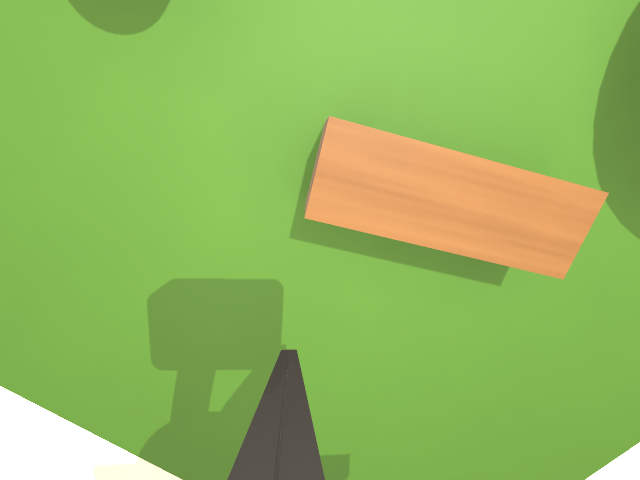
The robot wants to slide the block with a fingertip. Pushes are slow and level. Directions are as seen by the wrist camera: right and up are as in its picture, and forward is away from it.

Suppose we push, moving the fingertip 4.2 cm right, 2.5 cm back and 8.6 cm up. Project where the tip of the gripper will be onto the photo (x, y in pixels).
(408, 123)

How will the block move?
It slides, and turns clockwise by about 40° (seen from above).
